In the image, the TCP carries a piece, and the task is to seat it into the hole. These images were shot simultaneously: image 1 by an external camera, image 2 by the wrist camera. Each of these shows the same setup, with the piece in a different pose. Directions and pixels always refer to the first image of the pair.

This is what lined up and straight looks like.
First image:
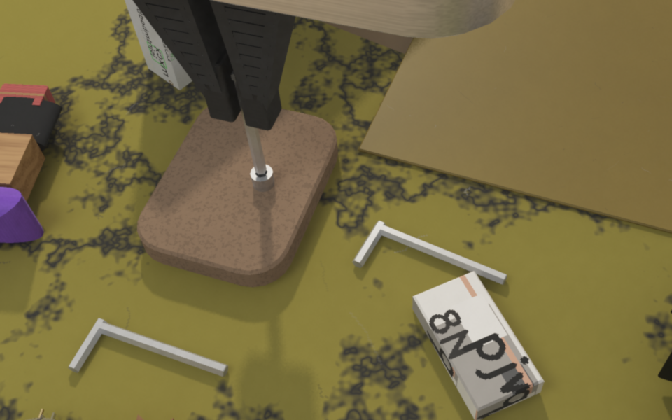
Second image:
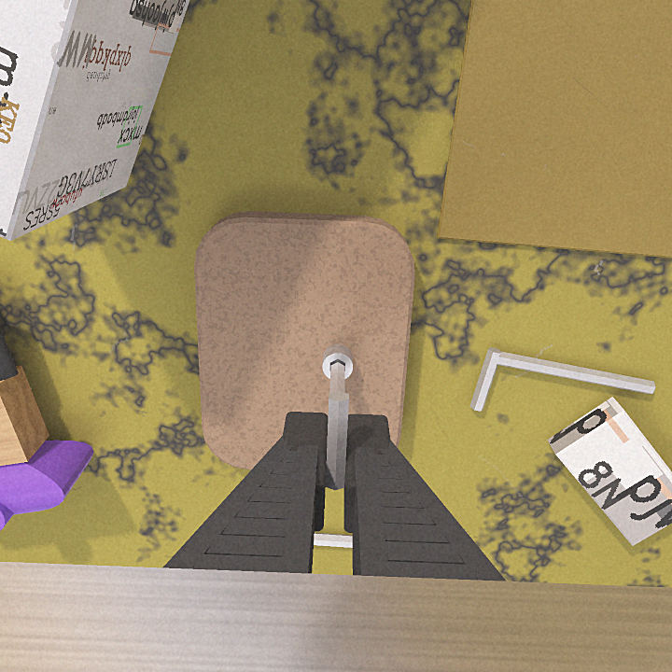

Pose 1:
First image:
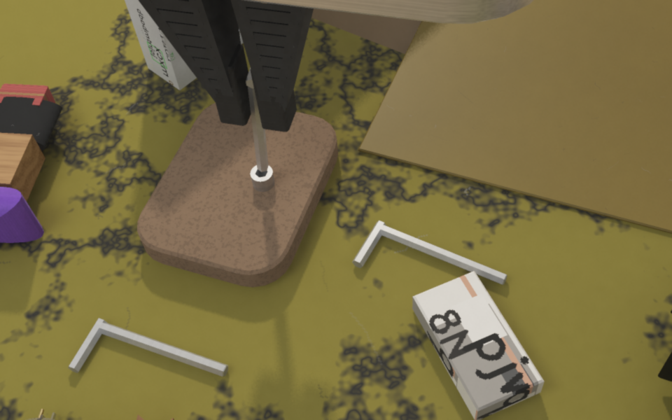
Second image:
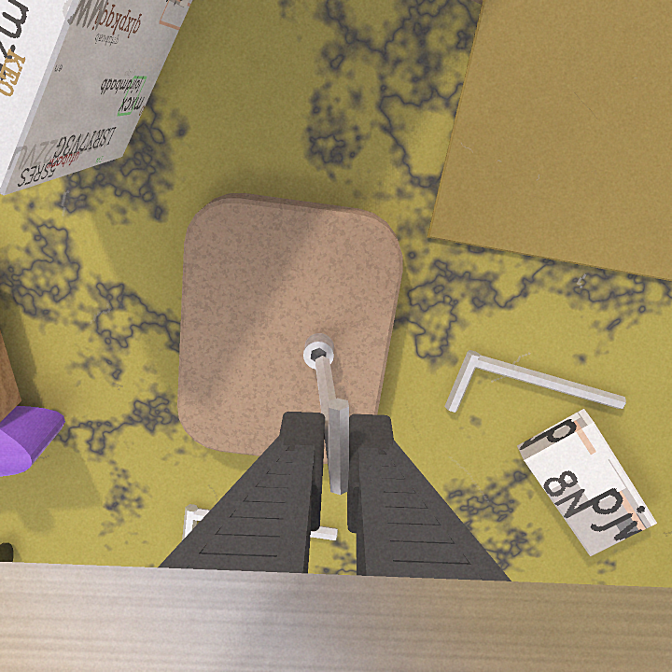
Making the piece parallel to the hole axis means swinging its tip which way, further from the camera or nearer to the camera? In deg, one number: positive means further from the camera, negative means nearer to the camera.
-6
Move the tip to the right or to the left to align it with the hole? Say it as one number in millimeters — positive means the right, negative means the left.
-0.8
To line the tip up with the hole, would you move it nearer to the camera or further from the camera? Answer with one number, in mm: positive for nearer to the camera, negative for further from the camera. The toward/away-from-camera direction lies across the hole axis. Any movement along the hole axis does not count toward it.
-0.7
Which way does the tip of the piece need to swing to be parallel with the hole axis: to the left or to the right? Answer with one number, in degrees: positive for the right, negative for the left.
4

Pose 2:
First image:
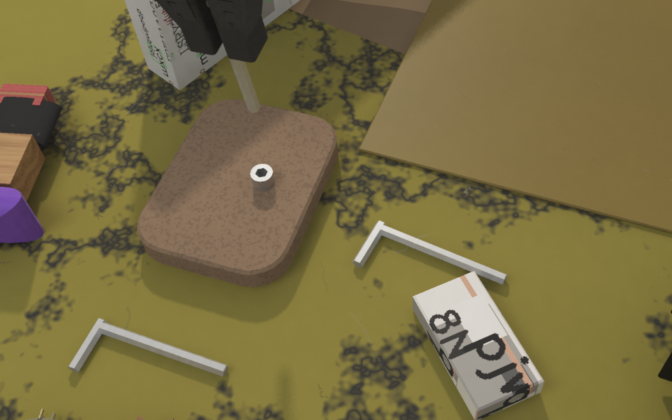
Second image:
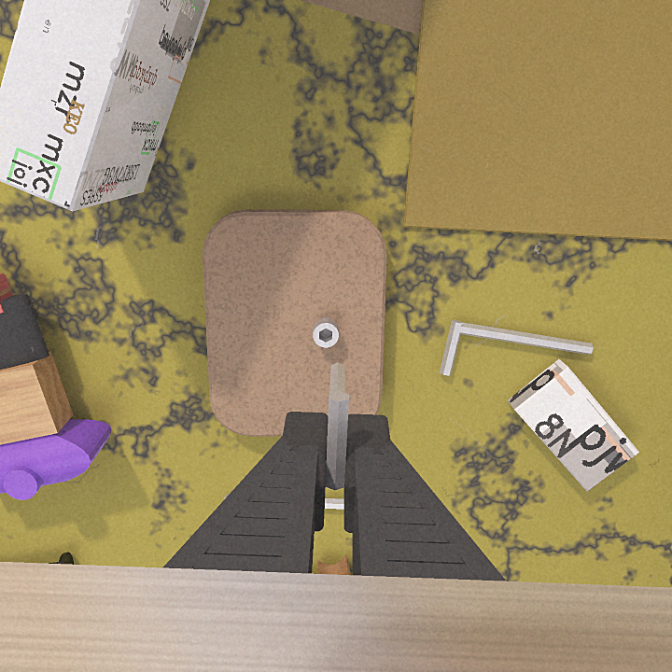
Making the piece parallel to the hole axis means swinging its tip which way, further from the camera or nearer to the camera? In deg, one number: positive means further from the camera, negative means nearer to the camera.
-3
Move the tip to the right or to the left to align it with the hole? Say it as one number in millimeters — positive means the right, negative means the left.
-2.1
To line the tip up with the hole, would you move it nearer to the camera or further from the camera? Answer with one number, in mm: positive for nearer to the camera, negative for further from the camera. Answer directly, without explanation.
-0.5
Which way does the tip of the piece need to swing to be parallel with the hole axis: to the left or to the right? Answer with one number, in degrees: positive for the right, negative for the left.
-5
